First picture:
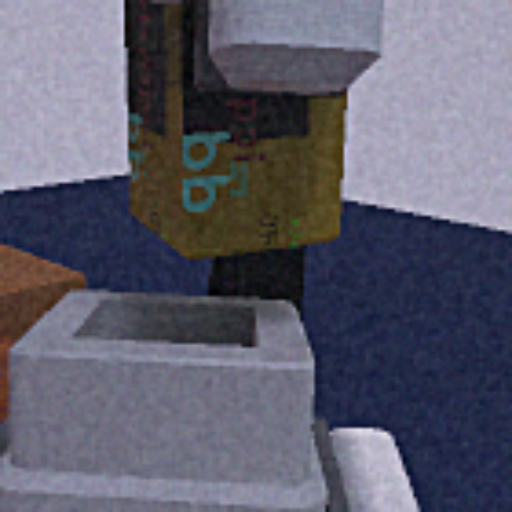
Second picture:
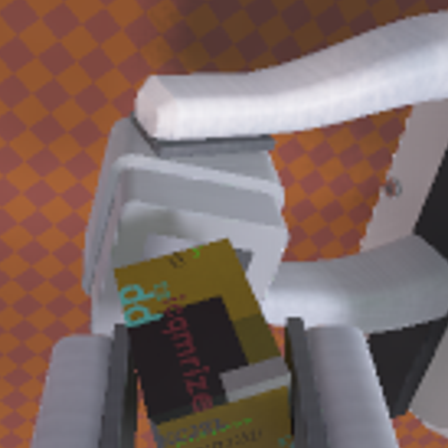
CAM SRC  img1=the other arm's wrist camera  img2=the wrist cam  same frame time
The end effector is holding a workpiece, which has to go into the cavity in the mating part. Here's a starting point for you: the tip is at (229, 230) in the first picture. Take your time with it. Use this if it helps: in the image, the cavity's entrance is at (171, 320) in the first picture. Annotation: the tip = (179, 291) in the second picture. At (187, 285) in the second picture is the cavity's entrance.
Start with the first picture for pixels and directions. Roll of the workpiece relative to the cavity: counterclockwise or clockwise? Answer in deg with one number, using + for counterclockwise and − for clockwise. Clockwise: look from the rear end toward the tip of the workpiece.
25

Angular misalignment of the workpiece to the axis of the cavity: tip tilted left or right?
right

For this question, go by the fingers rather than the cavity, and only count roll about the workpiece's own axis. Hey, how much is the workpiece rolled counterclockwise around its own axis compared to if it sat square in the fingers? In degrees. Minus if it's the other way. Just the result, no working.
6

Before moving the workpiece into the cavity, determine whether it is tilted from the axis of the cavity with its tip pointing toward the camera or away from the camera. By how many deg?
away, 9°

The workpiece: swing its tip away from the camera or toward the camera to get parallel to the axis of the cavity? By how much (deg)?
toward, 9°

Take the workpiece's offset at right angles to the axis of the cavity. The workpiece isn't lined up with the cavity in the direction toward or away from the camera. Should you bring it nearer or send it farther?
Nearer
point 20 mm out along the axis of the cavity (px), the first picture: (179, 90)
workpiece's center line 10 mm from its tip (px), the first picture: (230, 119)
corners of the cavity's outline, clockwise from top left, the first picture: (102, 299), (254, 306), (258, 347), (71, 337)
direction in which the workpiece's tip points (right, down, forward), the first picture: [0.01, 0.95, 0.31]
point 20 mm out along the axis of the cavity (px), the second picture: (203, 394)
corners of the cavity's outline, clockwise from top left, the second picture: (148, 233), (254, 251), (223, 333), (123, 319)
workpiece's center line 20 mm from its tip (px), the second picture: (222, 422)
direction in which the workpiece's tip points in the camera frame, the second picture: [-0.26, -0.55, 0.80]
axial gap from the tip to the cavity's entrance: 7.8 mm
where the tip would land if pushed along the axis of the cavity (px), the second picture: (175, 255)
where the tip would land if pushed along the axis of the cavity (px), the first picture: (225, 315)

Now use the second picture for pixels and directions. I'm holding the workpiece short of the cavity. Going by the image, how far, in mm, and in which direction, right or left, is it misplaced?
1.2 mm, left
